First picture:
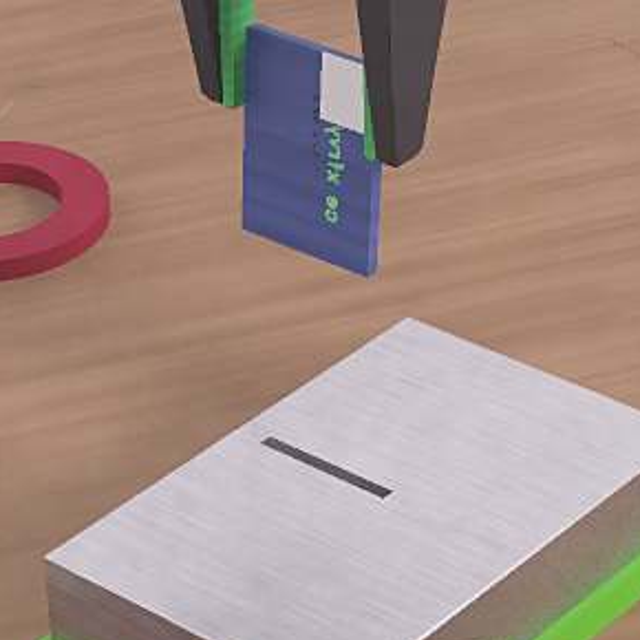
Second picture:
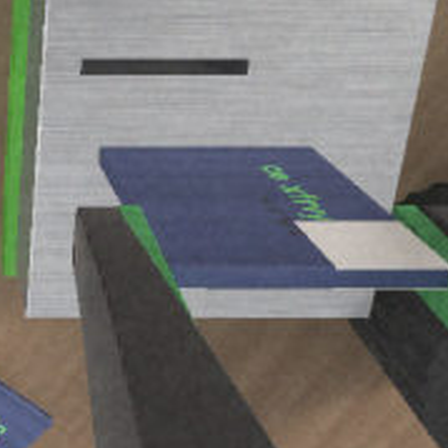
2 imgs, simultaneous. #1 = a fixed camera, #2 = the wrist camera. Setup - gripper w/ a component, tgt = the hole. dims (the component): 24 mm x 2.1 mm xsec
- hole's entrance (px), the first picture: (325, 466)
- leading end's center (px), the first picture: (308, 251)
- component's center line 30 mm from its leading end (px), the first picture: (315, 59)
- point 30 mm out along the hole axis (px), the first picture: (321, 296)
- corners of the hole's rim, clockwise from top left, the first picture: (259, 443), (270, 436), (393, 491), (383, 498)
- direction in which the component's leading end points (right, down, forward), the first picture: [-0.02, 0.86, 0.52]
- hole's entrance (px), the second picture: (164, 67)
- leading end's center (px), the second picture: (204, 154)
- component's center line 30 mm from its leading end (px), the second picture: (301, 268)
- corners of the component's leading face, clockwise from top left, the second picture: (99, 145), (310, 145), (308, 163), (98, 162)
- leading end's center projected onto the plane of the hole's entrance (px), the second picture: (137, 53)
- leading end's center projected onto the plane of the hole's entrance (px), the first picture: (313, 451)
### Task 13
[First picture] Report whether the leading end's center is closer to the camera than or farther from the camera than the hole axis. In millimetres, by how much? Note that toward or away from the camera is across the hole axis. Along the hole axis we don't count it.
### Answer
farther, 4.3 mm
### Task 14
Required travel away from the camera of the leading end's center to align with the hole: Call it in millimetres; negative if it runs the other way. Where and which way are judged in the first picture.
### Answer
-4.3
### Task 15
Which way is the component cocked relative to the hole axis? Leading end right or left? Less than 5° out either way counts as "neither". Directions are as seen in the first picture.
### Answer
neither
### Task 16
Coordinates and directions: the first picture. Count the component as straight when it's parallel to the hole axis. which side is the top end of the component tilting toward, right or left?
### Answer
right
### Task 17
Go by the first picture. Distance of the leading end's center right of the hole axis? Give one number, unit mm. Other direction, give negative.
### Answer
-1.9
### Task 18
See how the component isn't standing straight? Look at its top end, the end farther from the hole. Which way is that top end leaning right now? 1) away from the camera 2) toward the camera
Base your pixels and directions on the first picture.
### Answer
1
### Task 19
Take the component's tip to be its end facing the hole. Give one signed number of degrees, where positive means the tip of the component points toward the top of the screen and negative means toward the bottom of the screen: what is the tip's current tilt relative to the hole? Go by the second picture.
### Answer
-5
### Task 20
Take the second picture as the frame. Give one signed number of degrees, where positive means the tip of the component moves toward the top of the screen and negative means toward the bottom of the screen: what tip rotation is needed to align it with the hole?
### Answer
5
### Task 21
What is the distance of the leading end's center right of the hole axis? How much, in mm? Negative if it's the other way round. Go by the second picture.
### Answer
-4.2
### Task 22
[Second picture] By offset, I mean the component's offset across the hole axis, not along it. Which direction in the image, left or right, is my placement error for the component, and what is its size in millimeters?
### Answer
Left, 4.2 mm
